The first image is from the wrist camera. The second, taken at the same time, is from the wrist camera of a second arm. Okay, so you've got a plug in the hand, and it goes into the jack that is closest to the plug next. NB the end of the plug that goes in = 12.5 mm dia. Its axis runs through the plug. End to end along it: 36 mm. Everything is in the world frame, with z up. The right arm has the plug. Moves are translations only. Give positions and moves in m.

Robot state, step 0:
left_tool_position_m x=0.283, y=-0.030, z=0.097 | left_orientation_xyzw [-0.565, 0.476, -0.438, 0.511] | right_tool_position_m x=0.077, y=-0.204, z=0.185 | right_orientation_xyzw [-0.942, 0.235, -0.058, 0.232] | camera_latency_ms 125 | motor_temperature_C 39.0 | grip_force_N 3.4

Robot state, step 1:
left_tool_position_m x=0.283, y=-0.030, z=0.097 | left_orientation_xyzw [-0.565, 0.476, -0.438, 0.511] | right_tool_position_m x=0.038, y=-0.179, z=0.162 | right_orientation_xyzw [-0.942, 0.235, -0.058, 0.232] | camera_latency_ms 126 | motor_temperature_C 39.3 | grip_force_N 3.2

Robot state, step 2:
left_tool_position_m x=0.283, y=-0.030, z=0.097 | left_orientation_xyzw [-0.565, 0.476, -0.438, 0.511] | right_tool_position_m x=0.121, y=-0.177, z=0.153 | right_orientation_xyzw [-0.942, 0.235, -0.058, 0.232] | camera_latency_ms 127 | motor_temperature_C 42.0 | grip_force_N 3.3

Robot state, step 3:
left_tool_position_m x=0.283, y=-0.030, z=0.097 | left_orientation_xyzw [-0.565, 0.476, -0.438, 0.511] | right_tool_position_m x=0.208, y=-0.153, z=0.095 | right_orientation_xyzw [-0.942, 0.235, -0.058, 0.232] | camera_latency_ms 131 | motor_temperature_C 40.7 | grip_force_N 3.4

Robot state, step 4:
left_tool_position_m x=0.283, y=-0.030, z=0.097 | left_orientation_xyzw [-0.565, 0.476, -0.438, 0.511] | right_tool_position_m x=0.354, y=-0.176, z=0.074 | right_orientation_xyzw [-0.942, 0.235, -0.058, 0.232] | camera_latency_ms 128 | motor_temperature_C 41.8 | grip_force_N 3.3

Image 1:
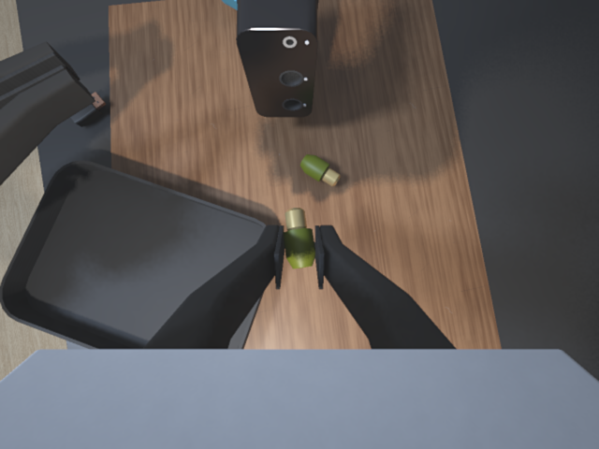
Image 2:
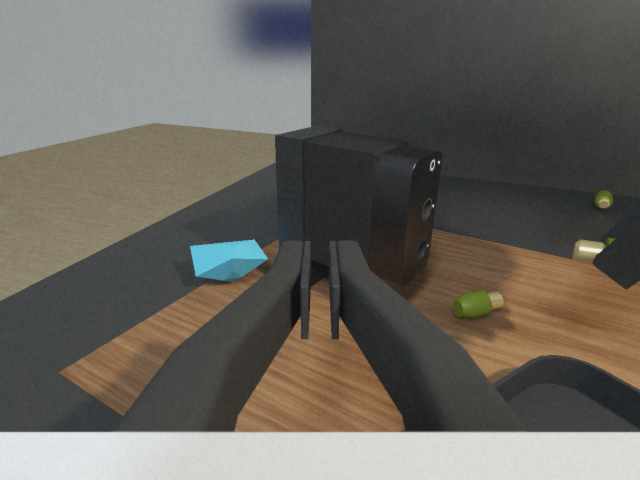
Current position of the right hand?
x=0.354, y=-0.176, z=0.074
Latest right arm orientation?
[-0.942, 0.235, -0.058, 0.232]
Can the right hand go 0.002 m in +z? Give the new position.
x=0.354, y=-0.176, z=0.076
